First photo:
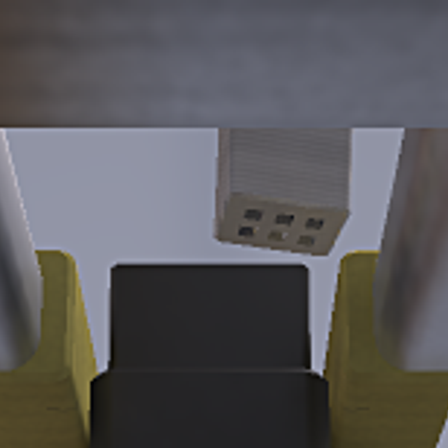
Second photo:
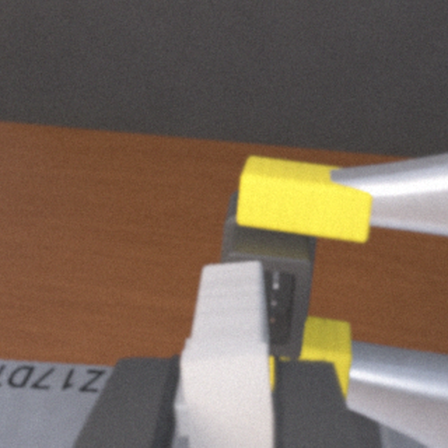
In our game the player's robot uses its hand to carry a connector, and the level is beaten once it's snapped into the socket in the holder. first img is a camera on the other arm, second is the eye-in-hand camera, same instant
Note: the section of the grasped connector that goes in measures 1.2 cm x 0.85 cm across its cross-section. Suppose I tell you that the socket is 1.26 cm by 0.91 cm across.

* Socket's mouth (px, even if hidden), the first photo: [210, 303]
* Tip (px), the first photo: [280, 227]
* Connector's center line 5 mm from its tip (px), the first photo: [282, 180]
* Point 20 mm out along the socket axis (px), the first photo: [211, 108]
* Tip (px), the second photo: [235, 302]
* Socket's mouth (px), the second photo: [264, 307]
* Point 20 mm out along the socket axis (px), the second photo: [261, 395]
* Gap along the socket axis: 11 mm
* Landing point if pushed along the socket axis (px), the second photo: [240, 265]
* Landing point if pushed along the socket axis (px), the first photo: [281, 328]
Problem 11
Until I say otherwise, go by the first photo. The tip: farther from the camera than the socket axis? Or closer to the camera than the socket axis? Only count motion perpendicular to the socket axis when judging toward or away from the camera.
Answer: Farther
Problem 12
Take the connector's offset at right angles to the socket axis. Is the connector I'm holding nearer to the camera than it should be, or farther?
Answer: It's farther than it should be.
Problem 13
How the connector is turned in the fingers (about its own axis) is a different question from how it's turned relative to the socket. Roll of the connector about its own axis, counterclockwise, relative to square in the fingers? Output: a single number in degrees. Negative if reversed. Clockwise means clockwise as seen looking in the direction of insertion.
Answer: 5
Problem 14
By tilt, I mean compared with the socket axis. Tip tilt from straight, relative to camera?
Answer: 2° away from the camera.
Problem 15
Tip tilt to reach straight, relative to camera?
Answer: 2° toward the camera.
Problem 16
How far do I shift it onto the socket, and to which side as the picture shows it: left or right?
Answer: 7 mm to the left
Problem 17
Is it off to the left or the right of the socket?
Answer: right
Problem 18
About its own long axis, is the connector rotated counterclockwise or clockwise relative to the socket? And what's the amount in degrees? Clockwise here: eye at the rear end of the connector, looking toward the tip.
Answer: Counterclockwise, 11°
